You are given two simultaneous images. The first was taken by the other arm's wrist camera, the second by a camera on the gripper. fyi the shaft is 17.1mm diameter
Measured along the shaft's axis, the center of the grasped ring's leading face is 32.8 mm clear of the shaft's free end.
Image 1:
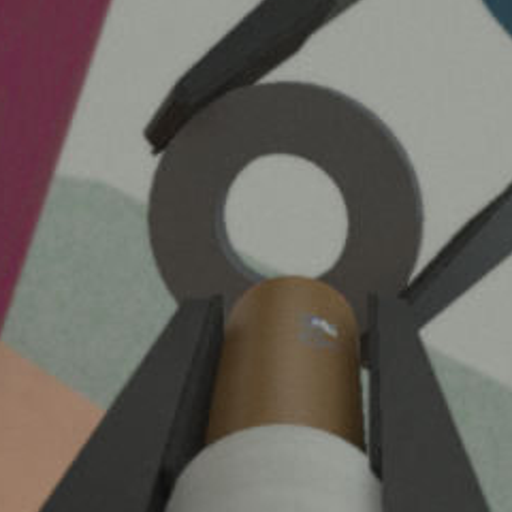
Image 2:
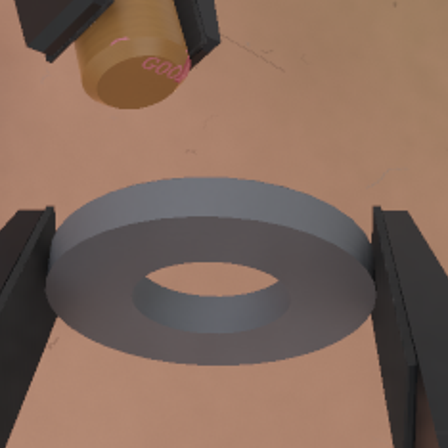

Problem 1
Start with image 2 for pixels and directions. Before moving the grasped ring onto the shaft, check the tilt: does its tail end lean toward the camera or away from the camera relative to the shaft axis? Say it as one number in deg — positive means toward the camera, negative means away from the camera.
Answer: +1
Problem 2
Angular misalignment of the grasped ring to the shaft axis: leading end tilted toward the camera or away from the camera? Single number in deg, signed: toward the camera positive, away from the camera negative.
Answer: -1
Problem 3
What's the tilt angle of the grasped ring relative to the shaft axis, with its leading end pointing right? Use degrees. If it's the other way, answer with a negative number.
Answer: +16
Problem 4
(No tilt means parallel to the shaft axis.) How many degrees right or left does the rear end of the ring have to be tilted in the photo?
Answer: 16° right.
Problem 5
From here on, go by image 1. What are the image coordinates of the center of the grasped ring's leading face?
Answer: (280, 222)
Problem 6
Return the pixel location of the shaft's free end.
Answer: (292, 330)
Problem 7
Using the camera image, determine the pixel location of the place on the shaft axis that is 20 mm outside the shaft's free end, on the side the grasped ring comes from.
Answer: (295, 272)
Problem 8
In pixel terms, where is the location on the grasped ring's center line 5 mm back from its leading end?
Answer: (287, 217)
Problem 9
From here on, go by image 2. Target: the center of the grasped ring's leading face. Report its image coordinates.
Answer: (213, 261)
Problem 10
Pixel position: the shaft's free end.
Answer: (139, 83)
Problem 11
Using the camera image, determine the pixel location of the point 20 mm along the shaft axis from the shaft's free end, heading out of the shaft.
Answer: (165, 191)
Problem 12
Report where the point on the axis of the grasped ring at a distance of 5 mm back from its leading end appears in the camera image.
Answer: (211, 295)
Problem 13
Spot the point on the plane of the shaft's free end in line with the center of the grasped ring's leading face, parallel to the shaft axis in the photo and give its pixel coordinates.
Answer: (164, 75)
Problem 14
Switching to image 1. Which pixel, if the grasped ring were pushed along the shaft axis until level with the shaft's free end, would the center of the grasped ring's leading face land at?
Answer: (272, 308)
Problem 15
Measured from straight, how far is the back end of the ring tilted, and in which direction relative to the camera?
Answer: 10°, away from the camera
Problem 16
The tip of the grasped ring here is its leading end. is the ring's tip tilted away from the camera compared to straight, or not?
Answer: no
